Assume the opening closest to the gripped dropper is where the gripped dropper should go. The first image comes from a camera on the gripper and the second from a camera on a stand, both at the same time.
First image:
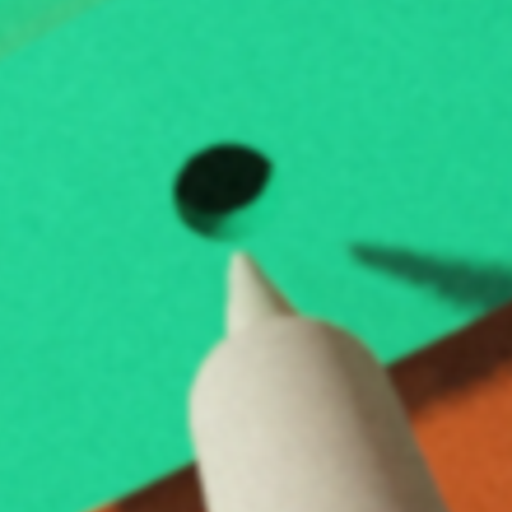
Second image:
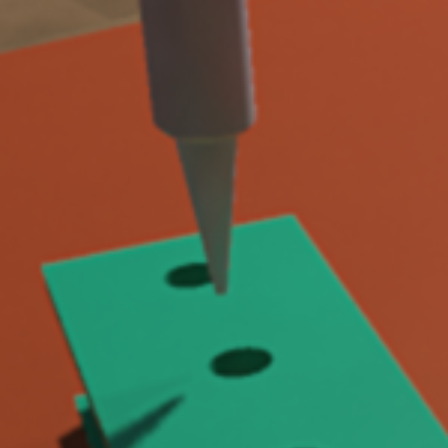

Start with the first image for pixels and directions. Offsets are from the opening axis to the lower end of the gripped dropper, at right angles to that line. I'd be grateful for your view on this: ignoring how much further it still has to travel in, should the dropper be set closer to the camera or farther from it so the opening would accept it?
closer
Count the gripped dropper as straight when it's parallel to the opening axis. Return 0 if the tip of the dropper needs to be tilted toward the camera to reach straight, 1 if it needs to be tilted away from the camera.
0
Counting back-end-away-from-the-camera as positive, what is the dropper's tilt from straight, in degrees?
-5 degrees
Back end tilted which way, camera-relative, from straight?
Toward the camera.
